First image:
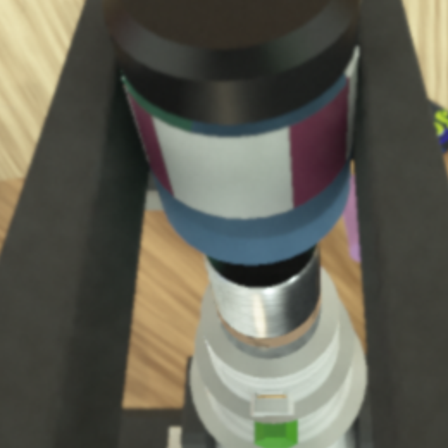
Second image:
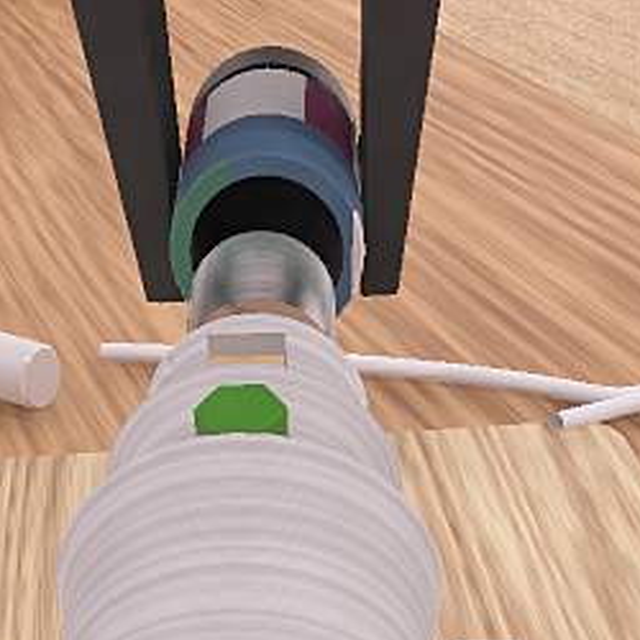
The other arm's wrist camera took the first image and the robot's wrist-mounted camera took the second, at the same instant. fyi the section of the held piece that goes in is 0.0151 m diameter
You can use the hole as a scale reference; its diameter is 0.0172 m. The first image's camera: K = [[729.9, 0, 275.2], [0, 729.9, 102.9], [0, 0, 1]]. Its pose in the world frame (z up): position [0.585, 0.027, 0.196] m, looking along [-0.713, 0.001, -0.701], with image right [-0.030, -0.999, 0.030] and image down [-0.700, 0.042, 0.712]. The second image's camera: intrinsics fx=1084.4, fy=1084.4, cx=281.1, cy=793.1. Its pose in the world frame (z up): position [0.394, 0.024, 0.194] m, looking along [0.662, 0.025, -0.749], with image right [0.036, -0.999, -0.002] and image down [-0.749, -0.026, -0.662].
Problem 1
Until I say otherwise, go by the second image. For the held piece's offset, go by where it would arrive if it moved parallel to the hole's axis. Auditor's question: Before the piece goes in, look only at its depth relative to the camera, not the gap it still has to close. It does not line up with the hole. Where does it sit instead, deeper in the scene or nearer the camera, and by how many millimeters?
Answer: Nearer the camera, 1 mm
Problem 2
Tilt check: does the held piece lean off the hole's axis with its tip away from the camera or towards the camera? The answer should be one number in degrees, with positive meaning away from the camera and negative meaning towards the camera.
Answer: 0
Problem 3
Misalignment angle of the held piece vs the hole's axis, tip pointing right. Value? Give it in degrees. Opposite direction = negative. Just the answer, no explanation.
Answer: 0
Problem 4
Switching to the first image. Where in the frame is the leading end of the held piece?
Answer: x=260, y=235
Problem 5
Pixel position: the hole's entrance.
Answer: x=255, y=180
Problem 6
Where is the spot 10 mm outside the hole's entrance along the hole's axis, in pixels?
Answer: x=260, y=225
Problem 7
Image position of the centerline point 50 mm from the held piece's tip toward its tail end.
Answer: x=279, y=378
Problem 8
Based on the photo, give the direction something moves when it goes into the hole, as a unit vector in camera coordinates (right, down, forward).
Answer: [-0.05, -0.65, -0.76]
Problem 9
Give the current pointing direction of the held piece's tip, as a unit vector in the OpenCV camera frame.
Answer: [-0.05, -0.65, -0.76]
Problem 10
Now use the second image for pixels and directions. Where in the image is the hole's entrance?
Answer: x=266, y=256
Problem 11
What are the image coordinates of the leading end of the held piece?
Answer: x=262, y=300
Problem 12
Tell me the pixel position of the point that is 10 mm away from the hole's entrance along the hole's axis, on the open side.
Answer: x=264, y=303
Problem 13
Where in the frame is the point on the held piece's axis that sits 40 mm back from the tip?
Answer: x=251, y=553
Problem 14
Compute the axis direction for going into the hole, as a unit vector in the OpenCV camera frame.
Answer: [0.02, -0.80, 0.61]
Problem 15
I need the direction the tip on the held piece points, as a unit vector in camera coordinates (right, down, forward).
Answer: [0.01, -0.80, 0.61]
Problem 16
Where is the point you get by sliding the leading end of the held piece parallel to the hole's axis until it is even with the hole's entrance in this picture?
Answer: x=265, y=248
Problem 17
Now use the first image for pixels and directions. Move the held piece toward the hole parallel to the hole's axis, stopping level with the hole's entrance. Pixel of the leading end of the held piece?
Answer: x=254, y=186
